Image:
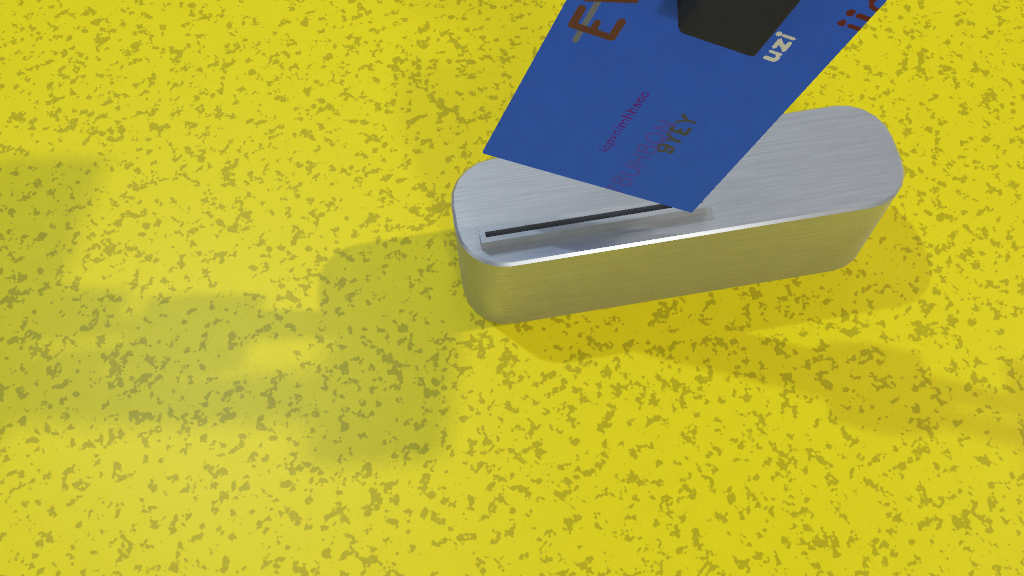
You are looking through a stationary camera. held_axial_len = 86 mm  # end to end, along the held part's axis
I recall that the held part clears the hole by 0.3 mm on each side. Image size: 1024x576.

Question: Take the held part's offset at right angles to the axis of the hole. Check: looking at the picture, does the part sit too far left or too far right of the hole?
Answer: Too far left
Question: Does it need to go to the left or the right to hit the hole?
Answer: right
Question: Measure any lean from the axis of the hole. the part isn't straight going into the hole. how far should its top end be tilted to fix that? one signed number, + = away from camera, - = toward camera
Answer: -8.3°
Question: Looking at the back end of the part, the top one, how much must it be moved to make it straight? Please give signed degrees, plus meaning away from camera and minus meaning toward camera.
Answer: -8.3°
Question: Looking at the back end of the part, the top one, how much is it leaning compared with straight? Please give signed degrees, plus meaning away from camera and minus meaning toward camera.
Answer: +8.3°
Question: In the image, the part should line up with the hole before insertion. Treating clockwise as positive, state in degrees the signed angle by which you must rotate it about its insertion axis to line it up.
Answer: -14.4°
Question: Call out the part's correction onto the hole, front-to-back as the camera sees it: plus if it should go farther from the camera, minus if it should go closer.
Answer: -2.0 mm
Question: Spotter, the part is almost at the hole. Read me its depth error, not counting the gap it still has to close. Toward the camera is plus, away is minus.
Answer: -2.0 mm
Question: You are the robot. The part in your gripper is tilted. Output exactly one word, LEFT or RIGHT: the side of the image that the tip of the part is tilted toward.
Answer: LEFT
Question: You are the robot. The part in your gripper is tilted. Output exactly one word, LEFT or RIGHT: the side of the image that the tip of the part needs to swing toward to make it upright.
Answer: RIGHT
